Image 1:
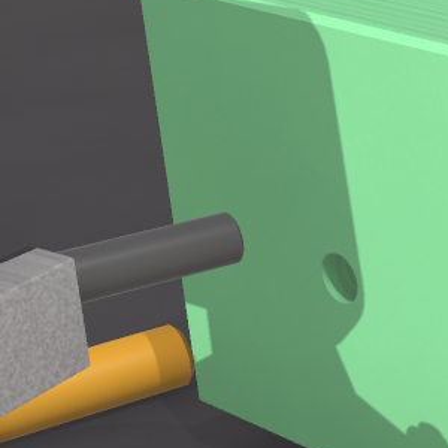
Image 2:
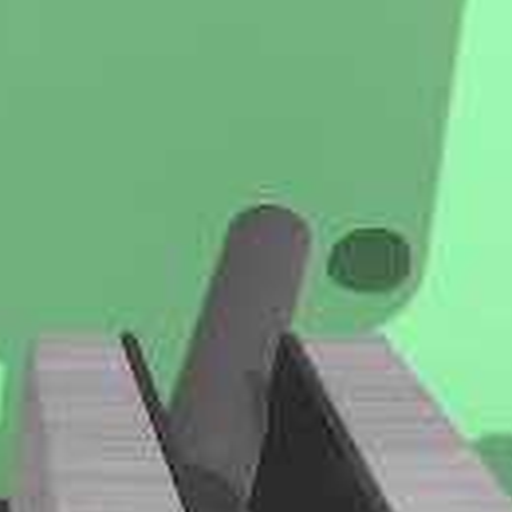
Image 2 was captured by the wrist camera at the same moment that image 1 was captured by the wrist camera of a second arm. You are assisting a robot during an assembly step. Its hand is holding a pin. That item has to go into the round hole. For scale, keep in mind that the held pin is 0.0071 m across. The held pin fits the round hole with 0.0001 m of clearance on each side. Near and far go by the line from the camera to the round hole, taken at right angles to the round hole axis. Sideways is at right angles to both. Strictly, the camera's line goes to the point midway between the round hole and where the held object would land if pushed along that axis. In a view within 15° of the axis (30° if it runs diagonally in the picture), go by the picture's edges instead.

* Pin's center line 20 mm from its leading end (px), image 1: (84, 274)
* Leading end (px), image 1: (233, 237)

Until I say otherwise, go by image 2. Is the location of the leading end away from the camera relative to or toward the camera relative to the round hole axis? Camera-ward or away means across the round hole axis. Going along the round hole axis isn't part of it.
Toward
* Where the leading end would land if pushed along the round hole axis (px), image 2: (259, 195)

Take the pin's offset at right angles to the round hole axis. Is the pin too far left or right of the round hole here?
left

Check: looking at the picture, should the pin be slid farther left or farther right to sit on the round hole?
Farther right
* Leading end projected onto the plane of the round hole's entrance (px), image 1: (284, 218)
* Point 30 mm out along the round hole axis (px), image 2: (424, 453)
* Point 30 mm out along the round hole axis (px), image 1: (148, 354)

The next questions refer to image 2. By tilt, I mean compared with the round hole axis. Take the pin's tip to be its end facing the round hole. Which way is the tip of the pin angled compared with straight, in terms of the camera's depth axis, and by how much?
Away from the camera, 5°
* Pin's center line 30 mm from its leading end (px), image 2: (214, 424)
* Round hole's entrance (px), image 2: (368, 263)
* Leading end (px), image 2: (268, 240)
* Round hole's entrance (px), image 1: (339, 278)

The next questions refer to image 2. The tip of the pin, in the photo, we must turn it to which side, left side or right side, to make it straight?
left

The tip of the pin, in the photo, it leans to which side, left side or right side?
right
